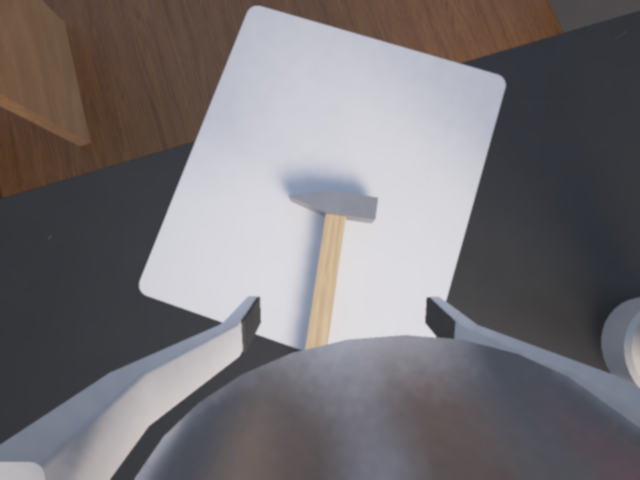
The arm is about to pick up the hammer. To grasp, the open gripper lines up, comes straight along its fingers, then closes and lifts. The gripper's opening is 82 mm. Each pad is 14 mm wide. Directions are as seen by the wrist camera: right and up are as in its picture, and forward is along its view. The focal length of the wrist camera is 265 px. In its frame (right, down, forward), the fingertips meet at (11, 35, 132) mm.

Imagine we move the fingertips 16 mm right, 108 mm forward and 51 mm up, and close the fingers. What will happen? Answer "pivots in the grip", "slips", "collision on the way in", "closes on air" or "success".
success

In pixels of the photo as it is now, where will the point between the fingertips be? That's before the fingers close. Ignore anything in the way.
(350, 222)

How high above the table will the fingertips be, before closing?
13 mm
